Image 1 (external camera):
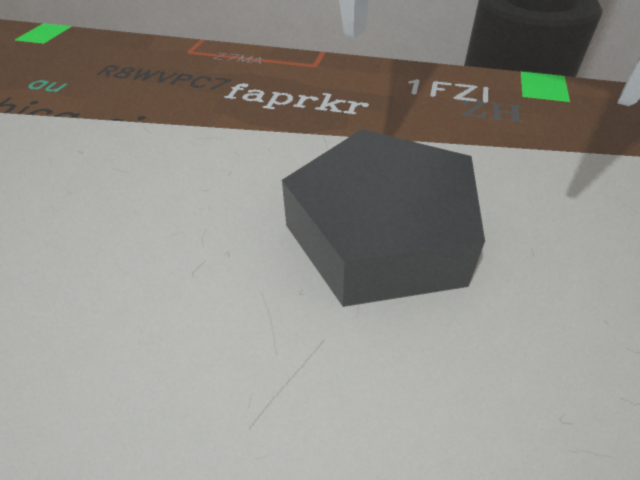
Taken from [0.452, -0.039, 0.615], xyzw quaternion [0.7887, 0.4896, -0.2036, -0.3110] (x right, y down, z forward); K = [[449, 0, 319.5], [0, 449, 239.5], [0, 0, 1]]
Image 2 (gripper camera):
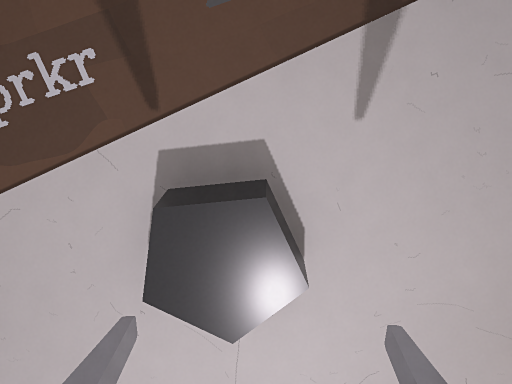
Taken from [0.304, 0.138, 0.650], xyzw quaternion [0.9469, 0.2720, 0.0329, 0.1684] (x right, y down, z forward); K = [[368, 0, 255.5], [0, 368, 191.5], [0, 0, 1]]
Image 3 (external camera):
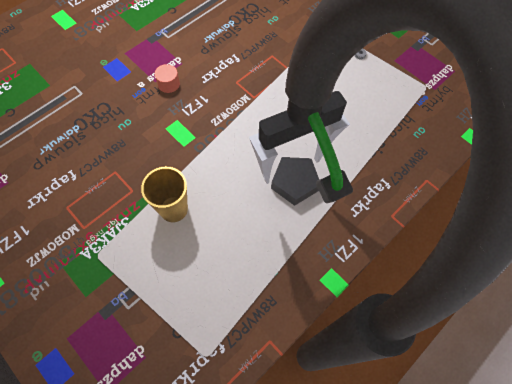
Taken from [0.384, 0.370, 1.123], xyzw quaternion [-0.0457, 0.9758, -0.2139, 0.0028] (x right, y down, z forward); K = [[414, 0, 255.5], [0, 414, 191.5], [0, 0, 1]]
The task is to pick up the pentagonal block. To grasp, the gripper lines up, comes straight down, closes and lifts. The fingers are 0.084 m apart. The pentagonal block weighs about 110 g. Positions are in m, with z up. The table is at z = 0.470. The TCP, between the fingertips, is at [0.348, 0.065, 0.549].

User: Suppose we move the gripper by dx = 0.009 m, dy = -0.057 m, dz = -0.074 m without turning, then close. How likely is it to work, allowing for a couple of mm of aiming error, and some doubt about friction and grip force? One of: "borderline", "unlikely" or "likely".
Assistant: unlikely

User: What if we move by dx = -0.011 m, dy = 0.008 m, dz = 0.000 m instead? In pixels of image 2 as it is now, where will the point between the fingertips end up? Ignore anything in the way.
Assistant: [245, 299]

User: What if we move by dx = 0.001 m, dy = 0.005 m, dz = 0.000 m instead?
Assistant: [271, 321]

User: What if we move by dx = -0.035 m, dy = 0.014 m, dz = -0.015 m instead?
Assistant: [197, 228]

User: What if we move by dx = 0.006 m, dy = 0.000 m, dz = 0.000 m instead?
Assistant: [274, 337]

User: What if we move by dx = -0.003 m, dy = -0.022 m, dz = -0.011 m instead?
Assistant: [222, 346]

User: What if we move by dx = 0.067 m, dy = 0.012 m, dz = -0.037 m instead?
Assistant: [402, 322]

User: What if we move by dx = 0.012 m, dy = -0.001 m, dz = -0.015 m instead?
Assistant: [286, 316]
